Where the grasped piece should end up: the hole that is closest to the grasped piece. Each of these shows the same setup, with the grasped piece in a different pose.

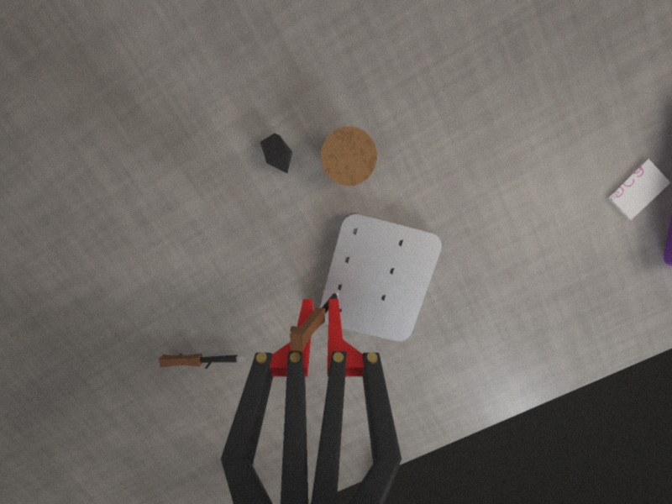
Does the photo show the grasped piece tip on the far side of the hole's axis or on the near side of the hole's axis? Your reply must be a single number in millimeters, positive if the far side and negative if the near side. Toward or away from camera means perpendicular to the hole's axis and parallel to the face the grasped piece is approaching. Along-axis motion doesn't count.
2.1
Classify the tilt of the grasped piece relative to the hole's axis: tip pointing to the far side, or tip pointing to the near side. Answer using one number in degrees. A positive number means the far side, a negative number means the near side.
3
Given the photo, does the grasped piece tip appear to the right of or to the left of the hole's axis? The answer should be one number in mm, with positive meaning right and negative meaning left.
-1.9

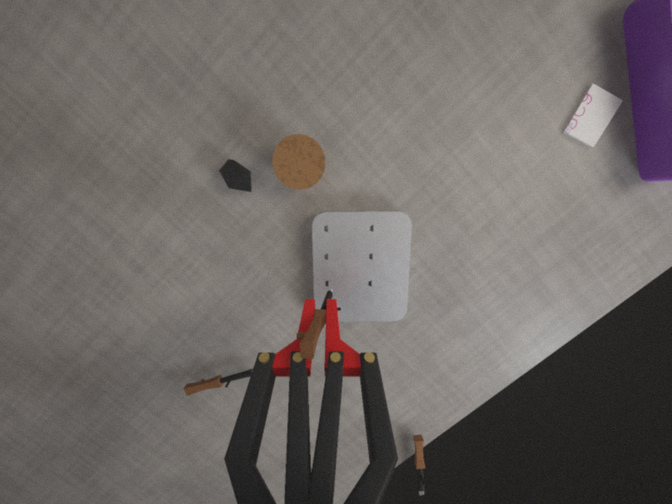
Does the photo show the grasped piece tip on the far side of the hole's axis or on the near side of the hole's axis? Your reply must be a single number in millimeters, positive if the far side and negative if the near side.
-0.9
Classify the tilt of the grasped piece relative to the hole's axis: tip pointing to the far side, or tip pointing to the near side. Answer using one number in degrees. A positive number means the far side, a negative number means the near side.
-3
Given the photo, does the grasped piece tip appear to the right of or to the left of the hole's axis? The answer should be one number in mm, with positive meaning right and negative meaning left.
3.4

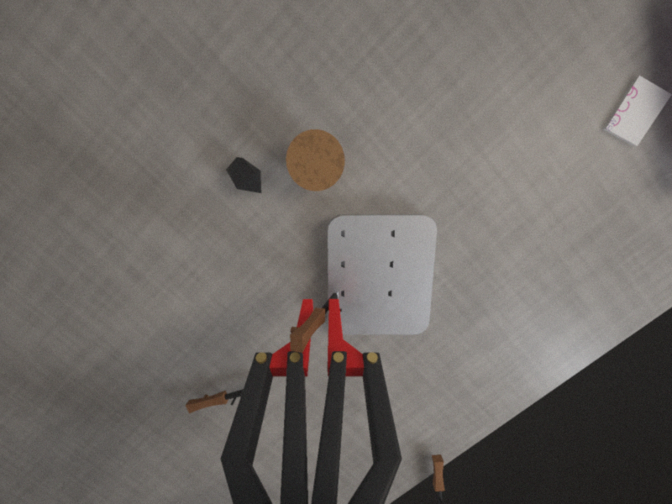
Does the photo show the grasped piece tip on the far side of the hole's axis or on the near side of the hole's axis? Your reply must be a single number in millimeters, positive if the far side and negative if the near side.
-0.2
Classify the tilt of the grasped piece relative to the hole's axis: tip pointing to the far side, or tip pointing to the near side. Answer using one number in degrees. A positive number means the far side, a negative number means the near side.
2
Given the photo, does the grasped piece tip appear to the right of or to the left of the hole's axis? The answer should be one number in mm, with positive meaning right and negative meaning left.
-3.6

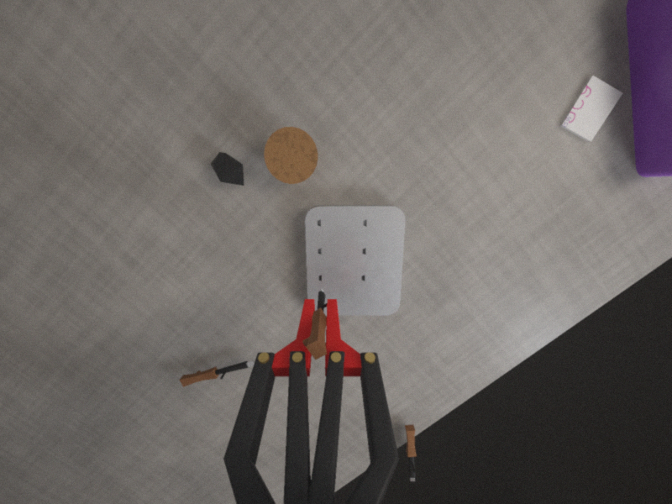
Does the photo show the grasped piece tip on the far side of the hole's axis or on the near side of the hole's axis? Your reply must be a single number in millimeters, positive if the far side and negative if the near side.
2.5
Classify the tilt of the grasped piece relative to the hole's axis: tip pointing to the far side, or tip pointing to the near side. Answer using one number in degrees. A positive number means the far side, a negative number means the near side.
0
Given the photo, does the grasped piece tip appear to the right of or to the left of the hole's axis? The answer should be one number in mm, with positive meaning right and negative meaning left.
2.9

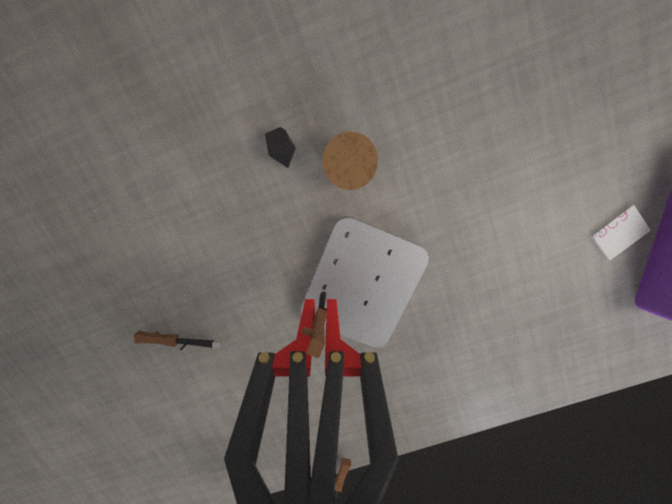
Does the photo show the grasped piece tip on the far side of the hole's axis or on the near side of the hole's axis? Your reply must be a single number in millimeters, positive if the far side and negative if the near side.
0.0
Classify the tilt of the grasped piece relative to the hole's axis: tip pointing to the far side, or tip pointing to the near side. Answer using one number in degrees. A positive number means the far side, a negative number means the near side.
0
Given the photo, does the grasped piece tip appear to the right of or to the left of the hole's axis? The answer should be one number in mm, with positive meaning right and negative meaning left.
-0.2

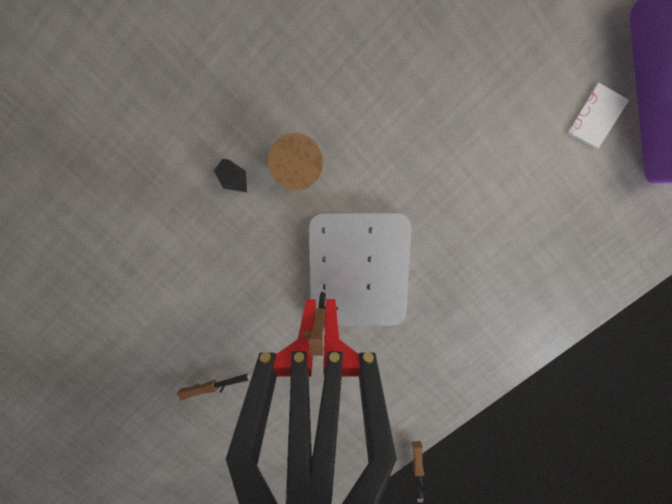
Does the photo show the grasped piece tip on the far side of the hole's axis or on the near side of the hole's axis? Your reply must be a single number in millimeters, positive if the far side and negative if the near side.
0.0
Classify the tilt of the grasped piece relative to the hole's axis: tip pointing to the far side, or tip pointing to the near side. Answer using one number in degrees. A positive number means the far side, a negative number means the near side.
0
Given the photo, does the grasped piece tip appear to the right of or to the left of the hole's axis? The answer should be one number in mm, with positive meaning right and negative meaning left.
0.0
